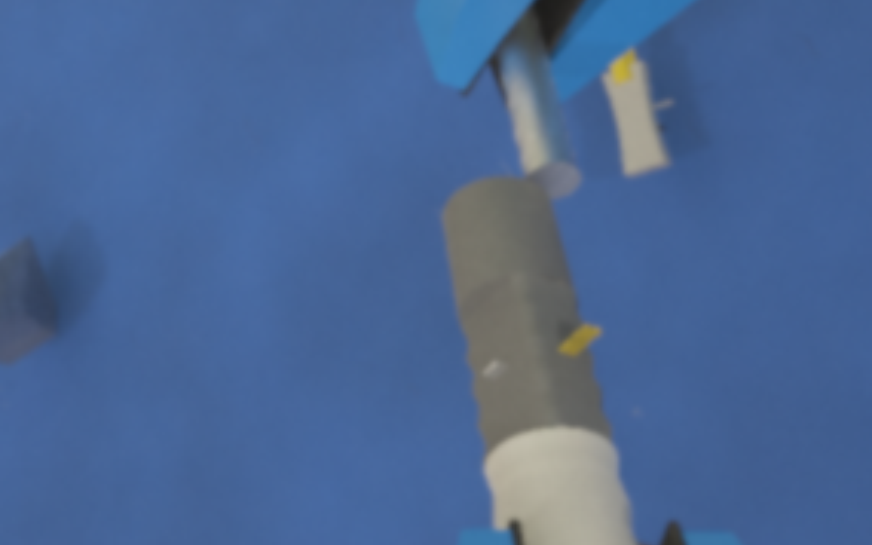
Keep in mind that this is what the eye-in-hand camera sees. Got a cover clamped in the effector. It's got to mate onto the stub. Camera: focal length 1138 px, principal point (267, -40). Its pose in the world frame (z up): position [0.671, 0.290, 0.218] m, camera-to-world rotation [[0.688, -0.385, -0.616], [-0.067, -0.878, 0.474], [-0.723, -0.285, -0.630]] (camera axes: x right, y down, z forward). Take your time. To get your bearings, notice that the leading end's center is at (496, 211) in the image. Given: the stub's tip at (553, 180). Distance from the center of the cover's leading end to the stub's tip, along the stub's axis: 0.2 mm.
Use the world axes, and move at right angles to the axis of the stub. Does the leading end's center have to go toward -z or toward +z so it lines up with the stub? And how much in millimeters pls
1.0 mm -z

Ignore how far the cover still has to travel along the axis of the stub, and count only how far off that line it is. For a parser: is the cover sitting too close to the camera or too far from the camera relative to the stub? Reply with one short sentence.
It is too far from the camera.

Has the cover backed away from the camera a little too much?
Yes

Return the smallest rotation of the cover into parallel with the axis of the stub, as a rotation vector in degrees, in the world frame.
[-1, 0, -1]

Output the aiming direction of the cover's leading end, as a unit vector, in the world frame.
[-0.27, 0.90, -0.34]

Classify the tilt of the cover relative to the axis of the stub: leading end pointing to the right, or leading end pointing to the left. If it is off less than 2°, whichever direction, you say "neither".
neither

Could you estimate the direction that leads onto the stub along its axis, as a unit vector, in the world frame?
[-0.26, 0.90, -0.35]
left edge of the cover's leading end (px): (443, 221)
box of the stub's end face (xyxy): [526, 162, 580, 199]
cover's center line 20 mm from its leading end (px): (536, 398)
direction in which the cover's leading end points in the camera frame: [0.00, -0.59, 0.81]
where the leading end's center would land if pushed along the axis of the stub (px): (496, 209)
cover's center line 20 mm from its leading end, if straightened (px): (533, 398)
